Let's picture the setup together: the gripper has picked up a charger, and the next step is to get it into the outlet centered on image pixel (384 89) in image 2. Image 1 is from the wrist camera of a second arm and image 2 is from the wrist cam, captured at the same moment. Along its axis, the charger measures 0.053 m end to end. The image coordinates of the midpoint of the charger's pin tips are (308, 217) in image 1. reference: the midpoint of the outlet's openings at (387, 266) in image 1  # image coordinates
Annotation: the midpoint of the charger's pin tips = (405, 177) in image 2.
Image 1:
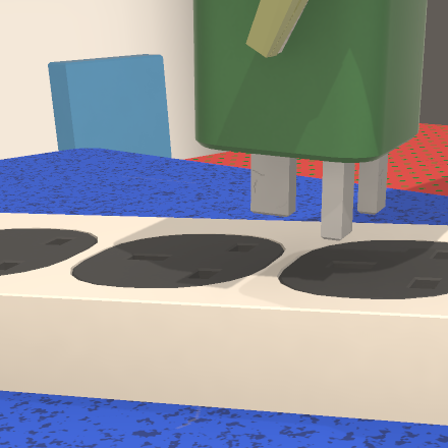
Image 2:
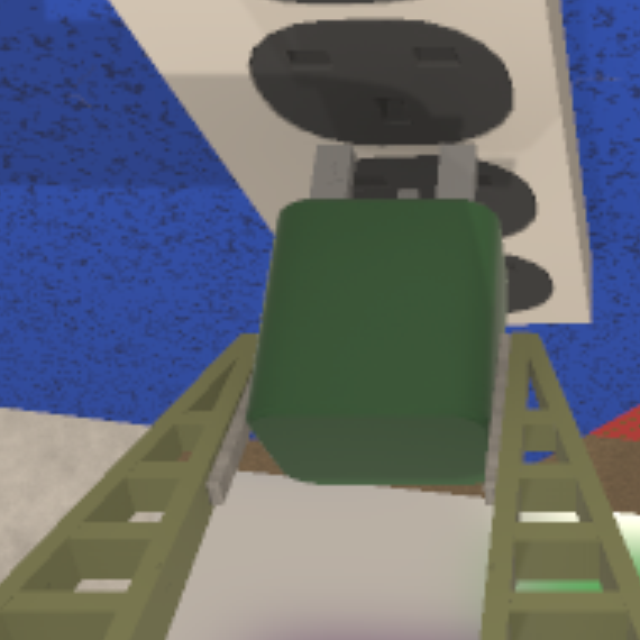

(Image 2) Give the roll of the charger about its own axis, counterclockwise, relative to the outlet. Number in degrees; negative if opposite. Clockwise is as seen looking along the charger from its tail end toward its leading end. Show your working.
Across its leading end, its midline runs from (330, 178) to (481, 177)
Matched to the outlet, that would run from (331, 180) to (480, 175)
So it's rolled about 3° clockwise
So: -3
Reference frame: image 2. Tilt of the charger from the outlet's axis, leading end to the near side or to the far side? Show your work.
If it were straight, the charger would be seen about 62° from end-on
It's seen about 57° from end-on
Its tail end leans 62 - 57 = 5° to the near side, so its leading end points to the far side
So: far side
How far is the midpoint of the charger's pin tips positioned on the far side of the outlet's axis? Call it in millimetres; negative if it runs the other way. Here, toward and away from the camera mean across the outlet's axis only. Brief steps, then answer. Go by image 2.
Image 2: leading end at (405, 177), outlet at (384, 89)
Image 1: leading end at (308, 217), outlet at (387, 266)
Let g be the gap along the axis, d the offset away from image 2's camera, and s the offset to the right in image 2
s ≈ 5.5 mm
In image 2 it looks 15.9 mm out along the axis: 0.84 g + 0.54 d - 0.01 s = 15.9
In image 1 it looks -15.4 mm across the axis (right is positive): -0.88 d - 0.47 s = -15.4
Solving: g = 9.6 mm, d = 14.6 mm
So: 14.6
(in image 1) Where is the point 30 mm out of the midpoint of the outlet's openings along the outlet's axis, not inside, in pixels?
(385, 109)
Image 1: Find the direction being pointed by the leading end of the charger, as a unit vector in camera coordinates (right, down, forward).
[-0.04, 0.92, 0.39]
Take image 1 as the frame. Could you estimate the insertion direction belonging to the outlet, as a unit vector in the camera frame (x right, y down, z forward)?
[0.03, 0.93, 0.36]
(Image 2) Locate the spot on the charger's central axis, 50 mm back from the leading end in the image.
(381, 432)
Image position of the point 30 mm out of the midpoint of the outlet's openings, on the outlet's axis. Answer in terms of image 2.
(367, 240)
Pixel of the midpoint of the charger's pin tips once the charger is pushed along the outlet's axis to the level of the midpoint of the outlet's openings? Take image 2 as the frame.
(409, 133)
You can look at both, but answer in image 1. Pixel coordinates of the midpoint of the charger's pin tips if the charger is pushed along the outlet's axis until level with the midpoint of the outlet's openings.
(310, 265)
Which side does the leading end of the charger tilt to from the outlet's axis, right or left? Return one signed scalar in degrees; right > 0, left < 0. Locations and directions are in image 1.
-4
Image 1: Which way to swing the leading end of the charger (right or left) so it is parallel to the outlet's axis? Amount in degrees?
right, 4°
